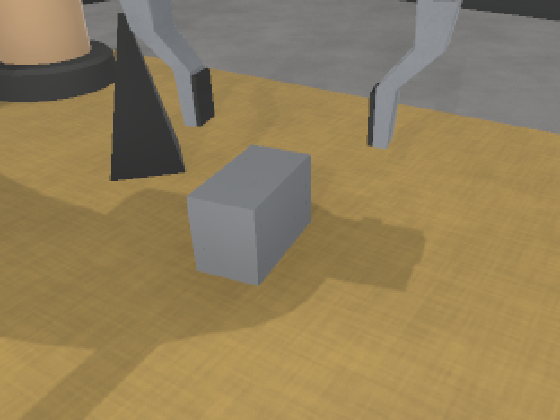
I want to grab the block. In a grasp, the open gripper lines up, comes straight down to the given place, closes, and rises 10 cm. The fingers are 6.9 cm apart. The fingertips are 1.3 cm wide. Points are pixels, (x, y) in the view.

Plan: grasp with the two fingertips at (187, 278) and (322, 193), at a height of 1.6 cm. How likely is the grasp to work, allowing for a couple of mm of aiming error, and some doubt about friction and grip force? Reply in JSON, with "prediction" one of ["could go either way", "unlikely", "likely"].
{"prediction": "unlikely"}
